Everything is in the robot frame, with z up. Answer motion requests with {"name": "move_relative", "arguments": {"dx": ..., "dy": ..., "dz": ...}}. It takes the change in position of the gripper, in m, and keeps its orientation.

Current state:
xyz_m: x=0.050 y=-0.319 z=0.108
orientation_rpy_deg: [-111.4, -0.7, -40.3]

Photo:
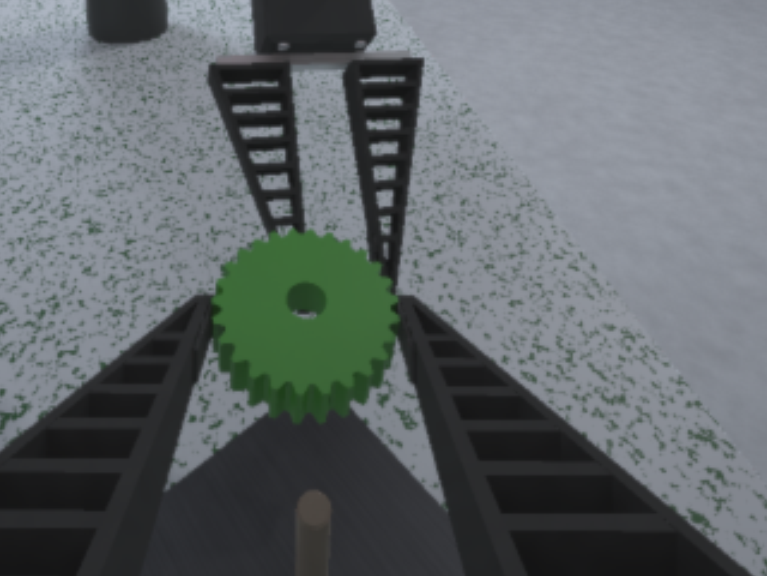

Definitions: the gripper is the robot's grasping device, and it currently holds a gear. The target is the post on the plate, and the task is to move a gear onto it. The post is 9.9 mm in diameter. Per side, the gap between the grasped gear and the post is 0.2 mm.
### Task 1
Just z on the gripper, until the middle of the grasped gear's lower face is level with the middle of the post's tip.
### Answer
{"name": "move_relative", "arguments": {"dx": 0.000, "dy": 0.000, "dz": -0.061}}

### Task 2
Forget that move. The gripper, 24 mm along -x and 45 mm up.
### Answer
{"name": "move_relative", "arguments": {"dx": -0.024, "dy": 0.000, "dz": 0.045}}
